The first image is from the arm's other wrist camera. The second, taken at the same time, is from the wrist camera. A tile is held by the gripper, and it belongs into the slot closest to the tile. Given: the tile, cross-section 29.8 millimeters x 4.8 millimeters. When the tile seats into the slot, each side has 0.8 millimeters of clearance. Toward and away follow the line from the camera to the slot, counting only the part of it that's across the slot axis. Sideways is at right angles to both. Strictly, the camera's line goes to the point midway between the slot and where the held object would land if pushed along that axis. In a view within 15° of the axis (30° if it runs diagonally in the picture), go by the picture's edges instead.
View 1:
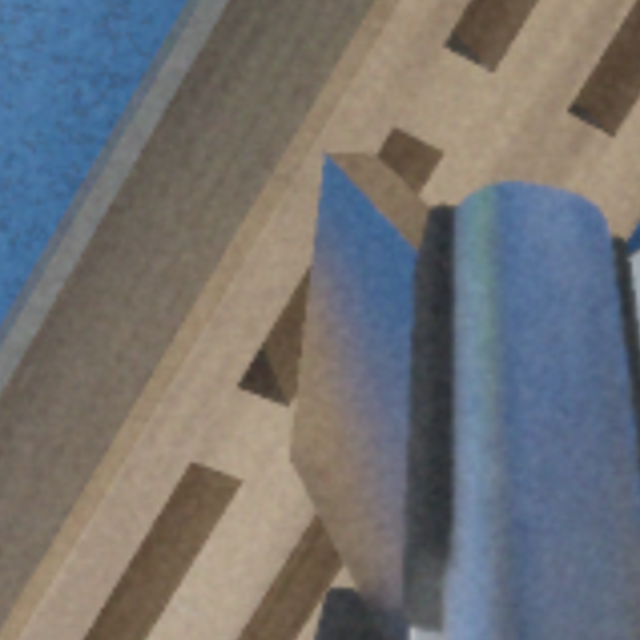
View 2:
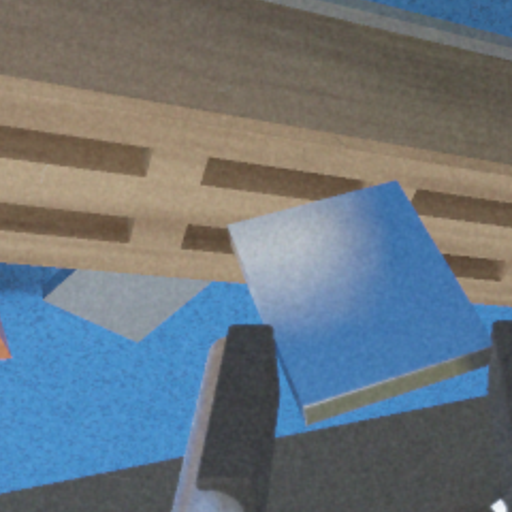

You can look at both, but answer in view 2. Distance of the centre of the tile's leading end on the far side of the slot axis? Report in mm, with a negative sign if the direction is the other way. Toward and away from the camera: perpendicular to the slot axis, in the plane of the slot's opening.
-3.9
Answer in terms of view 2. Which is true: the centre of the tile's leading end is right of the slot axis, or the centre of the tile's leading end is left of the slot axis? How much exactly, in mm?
Right, 2.7 mm
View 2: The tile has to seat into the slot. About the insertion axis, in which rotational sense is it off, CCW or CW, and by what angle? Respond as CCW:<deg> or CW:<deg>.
CCW:23
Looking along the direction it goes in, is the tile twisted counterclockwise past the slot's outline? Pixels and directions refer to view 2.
Yes.
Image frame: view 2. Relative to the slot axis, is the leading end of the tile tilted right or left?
Left
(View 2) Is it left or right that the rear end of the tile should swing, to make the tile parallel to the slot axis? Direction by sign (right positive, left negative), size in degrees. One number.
-7
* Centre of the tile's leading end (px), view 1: (331, 308)
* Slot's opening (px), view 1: (340, 270)
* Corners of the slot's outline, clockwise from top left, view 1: (393, 126), (445, 152), (288, 407), (236, 386)
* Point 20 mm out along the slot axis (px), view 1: (392, 365)
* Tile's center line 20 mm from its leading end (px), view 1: (389, 391)
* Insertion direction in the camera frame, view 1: [-0.30, -0.35, 0.89]
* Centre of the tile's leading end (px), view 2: (314, 211)
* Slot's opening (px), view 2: (289, 183)
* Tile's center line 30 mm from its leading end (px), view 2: (379, 340)
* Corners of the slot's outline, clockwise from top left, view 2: (208, 156), (374, 181), (362, 207), (199, 185)
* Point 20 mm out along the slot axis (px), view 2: (313, 262)
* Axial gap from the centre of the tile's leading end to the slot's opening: 12.7 mm
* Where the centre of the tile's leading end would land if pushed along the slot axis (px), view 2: (299, 163)
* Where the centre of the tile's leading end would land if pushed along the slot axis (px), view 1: (301, 250)
